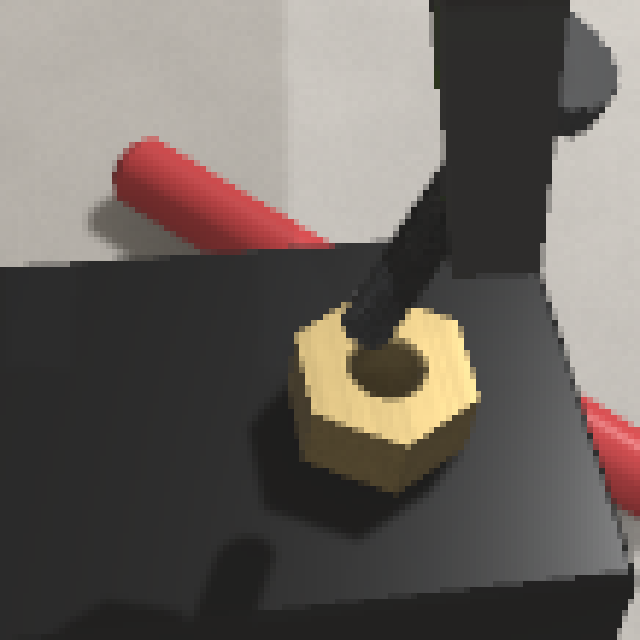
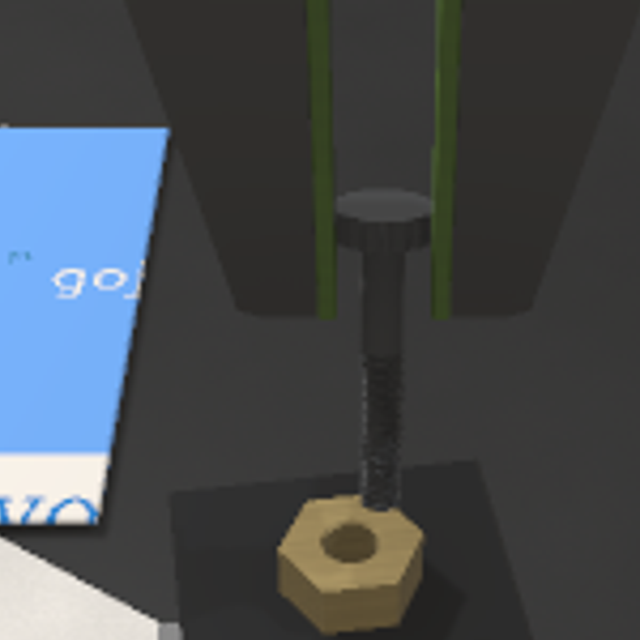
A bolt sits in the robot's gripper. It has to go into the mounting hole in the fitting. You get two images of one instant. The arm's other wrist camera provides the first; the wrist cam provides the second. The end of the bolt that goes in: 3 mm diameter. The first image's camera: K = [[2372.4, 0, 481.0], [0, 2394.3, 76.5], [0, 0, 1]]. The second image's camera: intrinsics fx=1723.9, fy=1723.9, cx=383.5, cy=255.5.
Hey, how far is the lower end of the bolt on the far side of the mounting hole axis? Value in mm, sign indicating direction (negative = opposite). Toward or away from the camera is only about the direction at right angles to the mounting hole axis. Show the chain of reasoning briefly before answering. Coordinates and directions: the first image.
The first image: lower end at (365, 327), mounting hole at (387, 366)
The second image: lower end at (380, 502), mounting hole at (351, 541)
Let g be the gap along the axis, d the offset away from the first image's camera, and s the offset to the right in the first image
s ≈ -1.6 mm
In the first image it looks 1.7 mm out along the axis: 0.63 g + 0.78 d + 0.01 s = 1.7
In the second image it looks 2.1 mm across the axis (right is positive): -0.97 d + 0.23 s = 2.1
Solving: g = 5.9 mm, d = -2.5 mm
Final answer: -2.5

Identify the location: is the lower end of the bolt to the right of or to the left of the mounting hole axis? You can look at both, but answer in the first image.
left

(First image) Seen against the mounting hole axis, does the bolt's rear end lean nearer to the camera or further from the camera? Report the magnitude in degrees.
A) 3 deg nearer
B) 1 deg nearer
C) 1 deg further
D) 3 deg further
D

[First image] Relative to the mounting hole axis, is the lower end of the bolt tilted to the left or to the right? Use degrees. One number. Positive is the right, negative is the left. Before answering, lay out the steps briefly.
Lower end at (365, 327)
10 mm back along its center line: (444, 211)
If it were straight, that would be at (391, 201)
The difference has a component of 53.8 px to the right
At about 19.76 px/mm, that's 53.8 / 19.76 = 2.7 mm
Its rear end leans asin(2.7 / 10) = 16° that way, so its lower end points to the left
Final answer: -16
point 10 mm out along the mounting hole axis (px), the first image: (413, 248)
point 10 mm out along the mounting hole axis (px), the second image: (350, 439)
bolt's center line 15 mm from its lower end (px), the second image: (382, 305)
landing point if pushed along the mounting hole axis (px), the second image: (380, 561)
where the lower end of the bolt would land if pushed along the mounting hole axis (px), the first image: (351, 395)
